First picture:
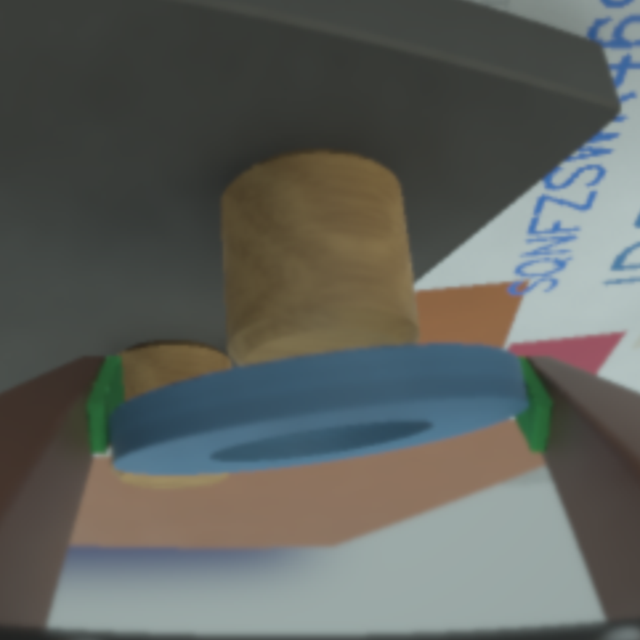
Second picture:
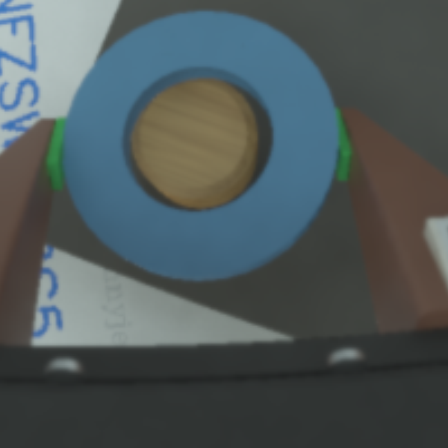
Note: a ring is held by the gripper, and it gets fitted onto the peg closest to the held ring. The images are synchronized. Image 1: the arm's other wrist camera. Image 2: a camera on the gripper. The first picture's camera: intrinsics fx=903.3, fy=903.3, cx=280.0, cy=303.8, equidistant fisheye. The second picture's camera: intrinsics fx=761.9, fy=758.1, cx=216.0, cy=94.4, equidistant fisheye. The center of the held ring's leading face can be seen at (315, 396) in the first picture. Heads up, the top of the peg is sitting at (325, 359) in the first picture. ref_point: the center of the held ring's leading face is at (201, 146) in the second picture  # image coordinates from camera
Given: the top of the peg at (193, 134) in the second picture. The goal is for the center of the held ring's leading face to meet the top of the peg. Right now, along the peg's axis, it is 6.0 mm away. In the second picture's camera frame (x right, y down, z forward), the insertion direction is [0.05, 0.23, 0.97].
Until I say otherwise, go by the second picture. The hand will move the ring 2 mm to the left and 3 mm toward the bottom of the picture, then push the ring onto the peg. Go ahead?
No. That move goes the wrong way. Swing the ring's back end 4.3 degrees to the right and 7.1 degrees toward the bottom of the picture, pivoting on its leading end. Move the ring 2 mm to the left and 3 mm toward the top of the picture. Then slide it straight on.
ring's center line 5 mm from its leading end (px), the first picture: (320, 437)
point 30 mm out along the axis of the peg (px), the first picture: (344, 594)
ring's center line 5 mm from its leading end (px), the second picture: (197, 138)
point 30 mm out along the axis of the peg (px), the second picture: (177, 99)
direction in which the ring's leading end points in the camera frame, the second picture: [0.12, 0.35, 0.93]
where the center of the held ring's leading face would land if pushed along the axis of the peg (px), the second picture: (203, 151)
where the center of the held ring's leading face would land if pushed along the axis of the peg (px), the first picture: (311, 351)
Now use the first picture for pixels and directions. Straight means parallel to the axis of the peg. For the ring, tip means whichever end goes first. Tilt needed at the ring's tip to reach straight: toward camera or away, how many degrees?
Away, 7.5°
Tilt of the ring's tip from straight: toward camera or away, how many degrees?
Toward, 7.5°
